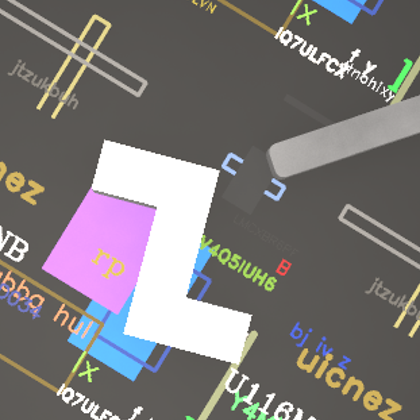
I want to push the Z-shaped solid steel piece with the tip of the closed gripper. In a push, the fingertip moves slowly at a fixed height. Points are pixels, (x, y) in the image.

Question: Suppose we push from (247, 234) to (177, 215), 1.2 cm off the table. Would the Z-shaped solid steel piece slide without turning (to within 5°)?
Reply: No.
